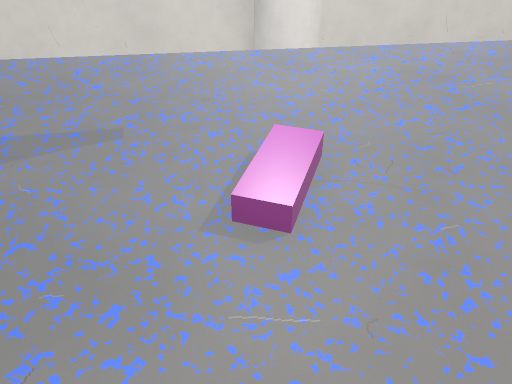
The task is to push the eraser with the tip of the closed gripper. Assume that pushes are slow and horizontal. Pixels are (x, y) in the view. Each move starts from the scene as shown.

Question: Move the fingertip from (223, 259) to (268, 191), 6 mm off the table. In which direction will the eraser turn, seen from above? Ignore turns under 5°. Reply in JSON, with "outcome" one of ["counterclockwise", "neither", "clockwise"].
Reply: {"outcome": "neither"}

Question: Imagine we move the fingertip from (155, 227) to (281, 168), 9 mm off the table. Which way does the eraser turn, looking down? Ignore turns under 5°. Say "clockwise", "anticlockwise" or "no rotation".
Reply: anticlockwise

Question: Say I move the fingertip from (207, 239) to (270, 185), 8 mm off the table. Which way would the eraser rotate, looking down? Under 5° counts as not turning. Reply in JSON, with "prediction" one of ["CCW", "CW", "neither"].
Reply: {"prediction": "neither"}
